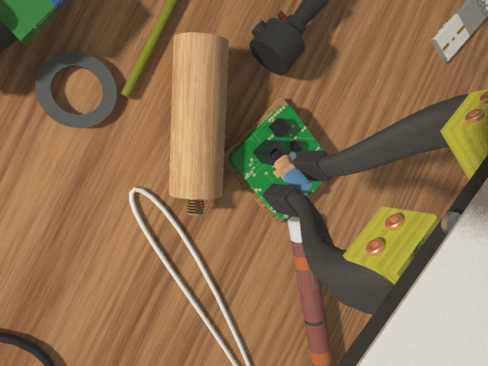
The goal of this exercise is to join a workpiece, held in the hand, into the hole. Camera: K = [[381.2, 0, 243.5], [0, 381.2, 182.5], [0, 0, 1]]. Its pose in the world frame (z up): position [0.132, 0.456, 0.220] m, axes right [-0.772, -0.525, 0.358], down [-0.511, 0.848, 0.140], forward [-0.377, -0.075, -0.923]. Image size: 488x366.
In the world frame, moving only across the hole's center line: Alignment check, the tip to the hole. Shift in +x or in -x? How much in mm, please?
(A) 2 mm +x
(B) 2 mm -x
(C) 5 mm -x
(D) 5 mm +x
B
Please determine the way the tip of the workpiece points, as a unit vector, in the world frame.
[-0.04, -0.30, -0.95]
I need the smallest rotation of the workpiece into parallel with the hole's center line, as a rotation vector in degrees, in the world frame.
[17, -2, 0]
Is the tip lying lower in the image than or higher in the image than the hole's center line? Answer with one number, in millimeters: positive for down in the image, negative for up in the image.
+1
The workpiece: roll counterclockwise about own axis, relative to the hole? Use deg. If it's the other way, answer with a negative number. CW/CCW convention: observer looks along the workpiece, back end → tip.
0
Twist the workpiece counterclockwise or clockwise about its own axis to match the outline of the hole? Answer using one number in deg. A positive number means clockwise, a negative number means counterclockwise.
0
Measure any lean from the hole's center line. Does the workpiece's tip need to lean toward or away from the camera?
It needs to lean toward the camera.
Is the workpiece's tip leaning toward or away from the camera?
It's leaning away from the camera.
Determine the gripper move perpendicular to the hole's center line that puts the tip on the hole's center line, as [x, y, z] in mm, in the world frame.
[-2.2, -1.7, 0.0]
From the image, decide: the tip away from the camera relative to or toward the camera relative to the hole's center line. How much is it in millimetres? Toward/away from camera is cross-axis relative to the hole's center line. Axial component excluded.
toward, 3 mm
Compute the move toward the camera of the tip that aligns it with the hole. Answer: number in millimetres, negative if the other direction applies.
-3
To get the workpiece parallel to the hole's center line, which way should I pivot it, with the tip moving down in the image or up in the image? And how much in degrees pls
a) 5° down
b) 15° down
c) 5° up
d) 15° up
b
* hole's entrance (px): (275, 153)
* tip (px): (276, 154)
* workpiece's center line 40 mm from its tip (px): (297, 181)
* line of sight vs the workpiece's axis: 22°
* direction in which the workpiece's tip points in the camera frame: [-0.15, -0.37, 0.92]
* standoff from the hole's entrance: 7 mm
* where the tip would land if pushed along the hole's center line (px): (270, 153)
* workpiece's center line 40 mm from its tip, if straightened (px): (316, 161)
